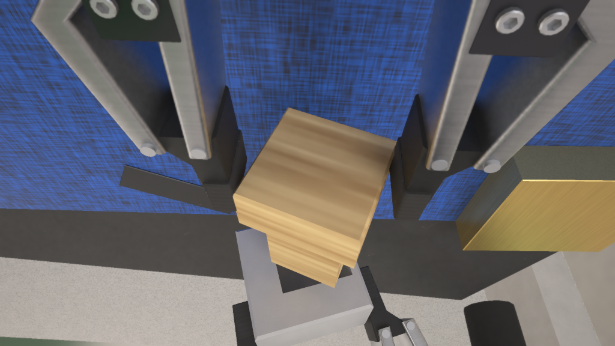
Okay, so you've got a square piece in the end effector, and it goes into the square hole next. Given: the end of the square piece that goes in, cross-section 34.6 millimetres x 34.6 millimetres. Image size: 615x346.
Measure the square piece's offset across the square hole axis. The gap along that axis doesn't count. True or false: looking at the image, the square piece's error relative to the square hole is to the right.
True
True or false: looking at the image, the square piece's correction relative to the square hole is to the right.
False
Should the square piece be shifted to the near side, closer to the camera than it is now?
No
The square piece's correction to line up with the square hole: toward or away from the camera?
Away
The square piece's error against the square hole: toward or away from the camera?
Toward
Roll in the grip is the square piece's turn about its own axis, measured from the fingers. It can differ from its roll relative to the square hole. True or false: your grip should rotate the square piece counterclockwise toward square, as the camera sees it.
True
